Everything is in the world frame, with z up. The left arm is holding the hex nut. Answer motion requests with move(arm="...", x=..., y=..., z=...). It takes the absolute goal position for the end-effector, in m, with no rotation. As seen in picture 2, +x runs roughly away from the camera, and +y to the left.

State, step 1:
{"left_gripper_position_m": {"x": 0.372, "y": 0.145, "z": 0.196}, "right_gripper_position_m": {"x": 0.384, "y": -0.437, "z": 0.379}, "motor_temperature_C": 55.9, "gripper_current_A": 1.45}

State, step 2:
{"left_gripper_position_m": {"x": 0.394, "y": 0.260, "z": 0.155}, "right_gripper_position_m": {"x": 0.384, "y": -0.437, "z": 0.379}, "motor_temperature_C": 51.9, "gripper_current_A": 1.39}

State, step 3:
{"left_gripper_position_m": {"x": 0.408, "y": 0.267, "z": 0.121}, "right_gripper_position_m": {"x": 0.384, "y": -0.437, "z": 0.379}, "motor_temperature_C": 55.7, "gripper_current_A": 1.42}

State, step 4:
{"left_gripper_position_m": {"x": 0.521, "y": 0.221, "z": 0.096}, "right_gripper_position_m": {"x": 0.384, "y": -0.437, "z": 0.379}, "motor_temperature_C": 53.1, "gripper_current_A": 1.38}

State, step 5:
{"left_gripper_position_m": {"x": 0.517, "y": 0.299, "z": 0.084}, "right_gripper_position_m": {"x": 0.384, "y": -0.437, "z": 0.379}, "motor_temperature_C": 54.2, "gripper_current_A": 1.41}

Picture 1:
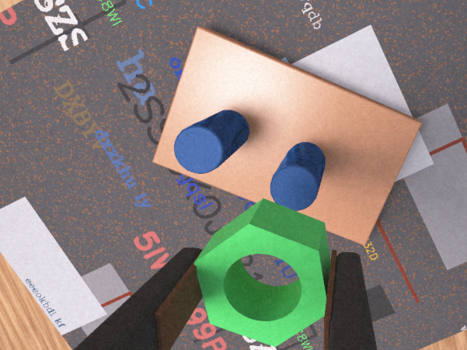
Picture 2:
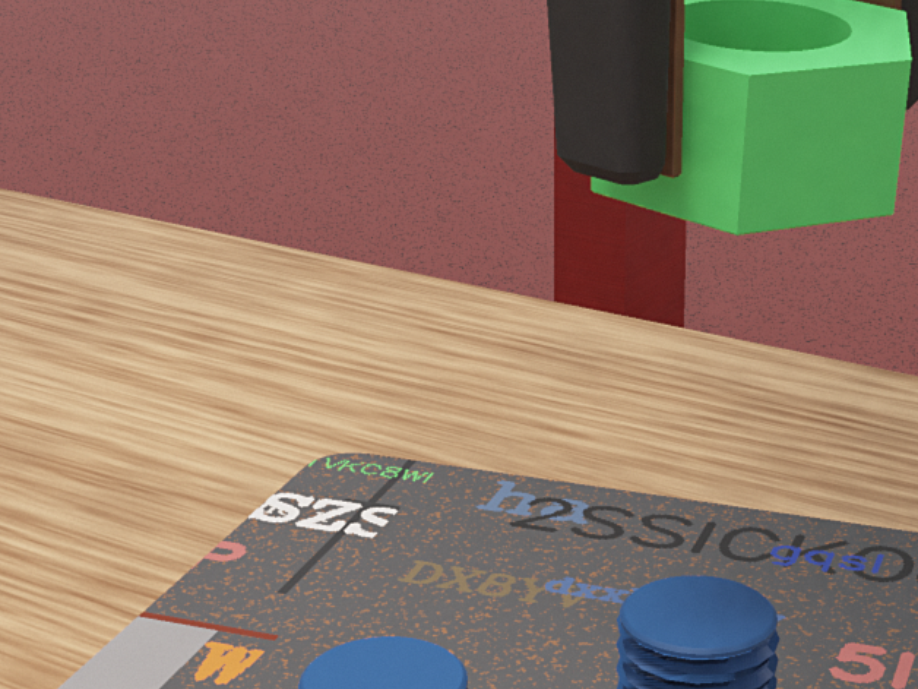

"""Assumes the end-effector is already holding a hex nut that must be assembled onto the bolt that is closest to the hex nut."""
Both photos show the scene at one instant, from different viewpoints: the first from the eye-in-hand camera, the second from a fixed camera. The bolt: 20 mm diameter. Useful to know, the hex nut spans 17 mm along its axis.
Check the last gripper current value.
1.41 A
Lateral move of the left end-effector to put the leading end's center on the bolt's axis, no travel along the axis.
move(arm="left", x=0.518, y=0.303, z=0.084)
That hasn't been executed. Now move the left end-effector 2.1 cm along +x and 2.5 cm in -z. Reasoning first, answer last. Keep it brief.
Now at {"x": 0.517, "y": 0.299, "z": 0.084}
Move by {"x": 0.021, "y": 0.000, "z": -0.025}
x: 0.517 + 0.021 = 0.538
y: 0.299 + 0.000 = 0.299
z: 0.084 - 0.025 = 0.059
Answer: move(arm="left", x=0.538, y=0.299, z=0.059)
